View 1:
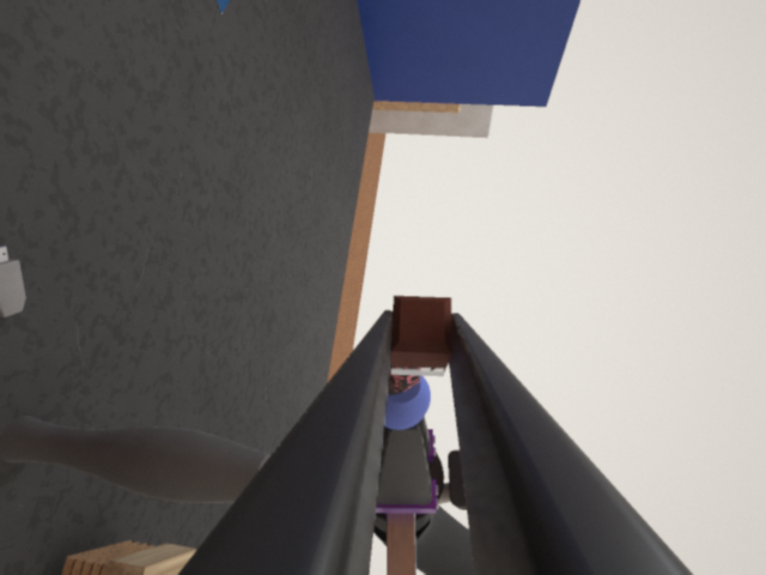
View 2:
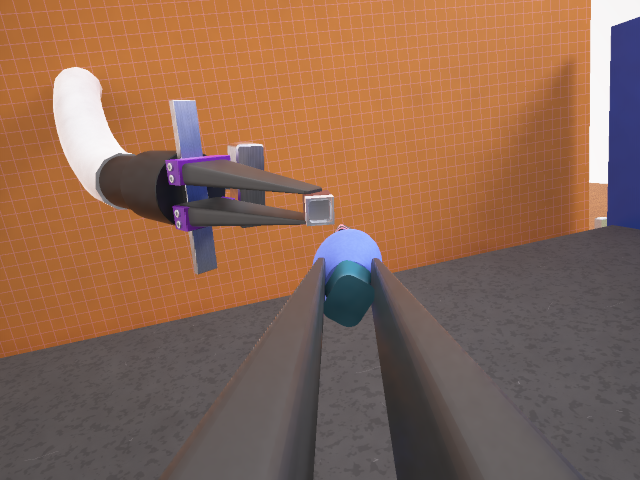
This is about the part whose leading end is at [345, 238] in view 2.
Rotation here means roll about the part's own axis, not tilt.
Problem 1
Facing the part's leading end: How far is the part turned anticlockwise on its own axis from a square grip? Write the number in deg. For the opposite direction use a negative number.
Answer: 29
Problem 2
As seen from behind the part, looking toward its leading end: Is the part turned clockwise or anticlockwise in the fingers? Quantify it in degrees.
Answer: 29° clockwise
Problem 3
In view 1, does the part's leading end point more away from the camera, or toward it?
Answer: Toward
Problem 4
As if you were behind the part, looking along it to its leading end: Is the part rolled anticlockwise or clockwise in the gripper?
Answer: Clockwise
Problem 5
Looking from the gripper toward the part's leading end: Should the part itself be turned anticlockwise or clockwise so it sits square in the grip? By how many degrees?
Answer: 29° anticlockwise
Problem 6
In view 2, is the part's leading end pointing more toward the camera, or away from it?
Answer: Away
